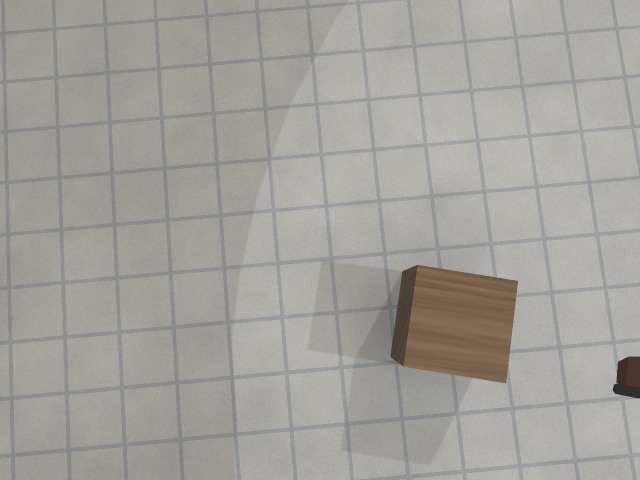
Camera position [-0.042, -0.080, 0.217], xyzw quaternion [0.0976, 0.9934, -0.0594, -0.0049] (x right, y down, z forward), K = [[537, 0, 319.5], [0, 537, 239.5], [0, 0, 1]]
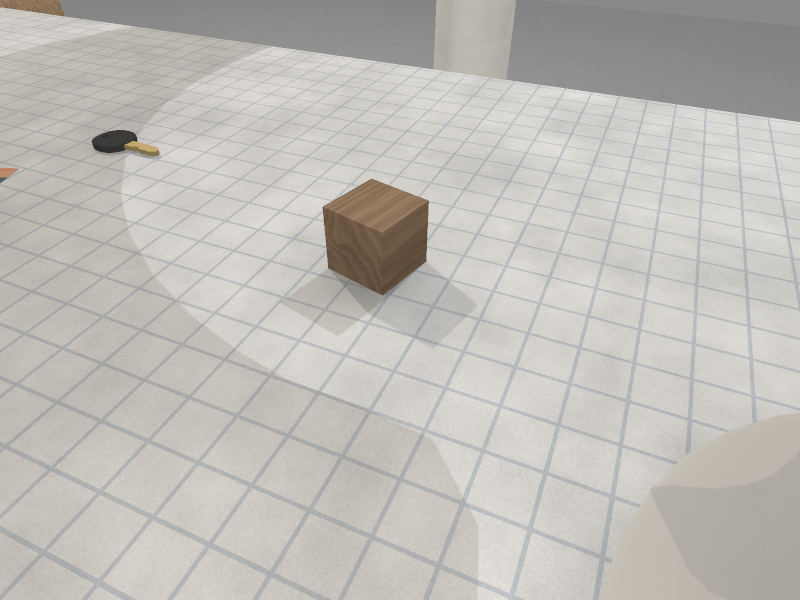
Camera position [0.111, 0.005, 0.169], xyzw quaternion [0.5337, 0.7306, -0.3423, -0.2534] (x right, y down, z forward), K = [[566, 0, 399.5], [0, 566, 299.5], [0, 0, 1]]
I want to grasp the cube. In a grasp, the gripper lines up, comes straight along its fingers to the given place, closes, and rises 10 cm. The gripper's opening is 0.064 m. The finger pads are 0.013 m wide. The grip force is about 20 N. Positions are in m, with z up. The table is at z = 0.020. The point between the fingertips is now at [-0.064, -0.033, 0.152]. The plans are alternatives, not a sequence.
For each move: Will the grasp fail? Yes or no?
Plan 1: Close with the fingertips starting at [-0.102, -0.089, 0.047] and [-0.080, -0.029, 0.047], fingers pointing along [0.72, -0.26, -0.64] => No
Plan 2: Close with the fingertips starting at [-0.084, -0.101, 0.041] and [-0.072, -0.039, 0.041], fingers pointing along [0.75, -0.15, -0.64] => No
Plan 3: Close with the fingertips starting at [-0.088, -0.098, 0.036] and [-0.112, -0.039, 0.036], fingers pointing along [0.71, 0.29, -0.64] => Yes
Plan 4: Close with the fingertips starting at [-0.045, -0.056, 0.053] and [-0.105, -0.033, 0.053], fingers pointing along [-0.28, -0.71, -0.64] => Yes
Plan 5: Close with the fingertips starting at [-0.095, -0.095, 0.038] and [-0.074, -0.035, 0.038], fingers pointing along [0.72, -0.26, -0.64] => No
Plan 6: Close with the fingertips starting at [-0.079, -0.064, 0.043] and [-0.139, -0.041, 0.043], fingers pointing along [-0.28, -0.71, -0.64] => Yes
